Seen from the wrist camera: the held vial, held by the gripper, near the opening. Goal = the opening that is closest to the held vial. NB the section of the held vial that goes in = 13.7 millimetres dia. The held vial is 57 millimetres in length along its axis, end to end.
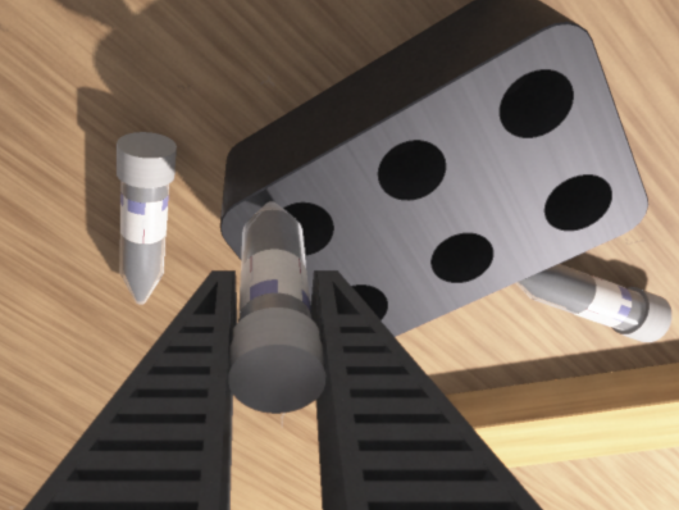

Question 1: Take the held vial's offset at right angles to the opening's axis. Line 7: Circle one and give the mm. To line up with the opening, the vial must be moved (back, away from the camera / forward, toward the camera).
Back, away from the camera, 8 mm
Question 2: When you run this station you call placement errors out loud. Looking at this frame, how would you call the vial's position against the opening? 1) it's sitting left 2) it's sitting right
1
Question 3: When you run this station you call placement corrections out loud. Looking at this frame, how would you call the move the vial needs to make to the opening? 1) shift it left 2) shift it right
2
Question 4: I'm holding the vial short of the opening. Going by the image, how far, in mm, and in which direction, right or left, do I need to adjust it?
7 mm, right
